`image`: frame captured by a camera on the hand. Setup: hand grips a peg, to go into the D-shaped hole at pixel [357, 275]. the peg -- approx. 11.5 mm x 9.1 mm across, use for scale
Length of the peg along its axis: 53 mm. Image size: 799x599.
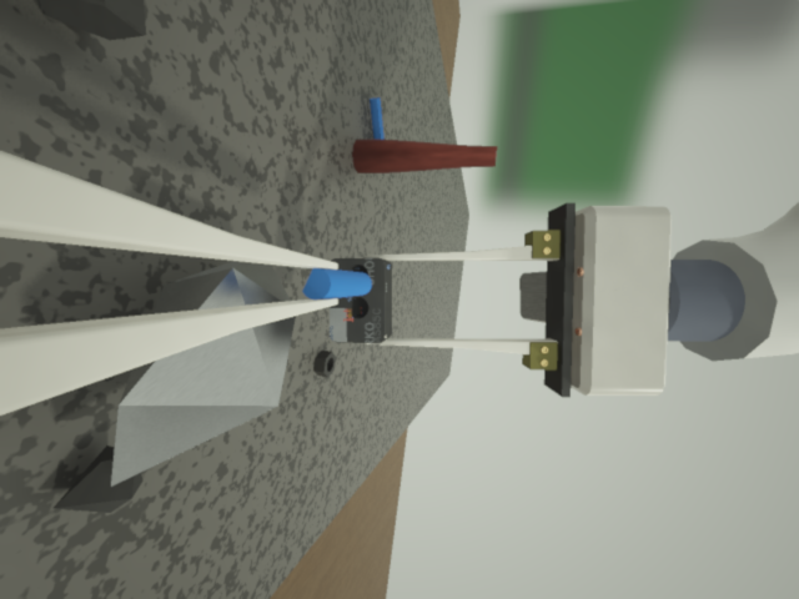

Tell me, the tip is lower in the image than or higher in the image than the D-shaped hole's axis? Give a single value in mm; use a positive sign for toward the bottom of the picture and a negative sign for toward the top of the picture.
+4.5
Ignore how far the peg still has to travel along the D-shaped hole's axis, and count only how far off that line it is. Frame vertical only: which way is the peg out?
Toward the bottom
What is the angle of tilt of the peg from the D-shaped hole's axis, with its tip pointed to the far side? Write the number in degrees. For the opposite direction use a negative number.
0
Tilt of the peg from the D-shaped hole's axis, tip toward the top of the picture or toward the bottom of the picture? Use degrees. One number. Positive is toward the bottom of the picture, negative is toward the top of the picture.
0
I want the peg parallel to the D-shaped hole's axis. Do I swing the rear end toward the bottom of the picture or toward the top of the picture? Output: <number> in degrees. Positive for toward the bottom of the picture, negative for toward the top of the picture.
0
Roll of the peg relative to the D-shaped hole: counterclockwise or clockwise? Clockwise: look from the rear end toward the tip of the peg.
Clockwise
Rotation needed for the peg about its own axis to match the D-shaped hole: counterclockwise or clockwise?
Counterclockwise
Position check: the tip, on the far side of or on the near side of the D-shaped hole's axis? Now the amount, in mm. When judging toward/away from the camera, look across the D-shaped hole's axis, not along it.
9.0 mm to the near side
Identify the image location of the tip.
(360, 283)
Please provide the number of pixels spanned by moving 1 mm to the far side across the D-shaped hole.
1.6
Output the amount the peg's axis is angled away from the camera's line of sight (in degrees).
18
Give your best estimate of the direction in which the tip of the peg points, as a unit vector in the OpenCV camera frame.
[0.19, -0.05, 0.98]
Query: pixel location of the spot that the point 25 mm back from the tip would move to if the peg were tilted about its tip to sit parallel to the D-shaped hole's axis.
(343, 283)
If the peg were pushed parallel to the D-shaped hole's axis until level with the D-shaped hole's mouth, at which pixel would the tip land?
(372, 283)
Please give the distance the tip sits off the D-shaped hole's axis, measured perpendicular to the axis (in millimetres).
10.1
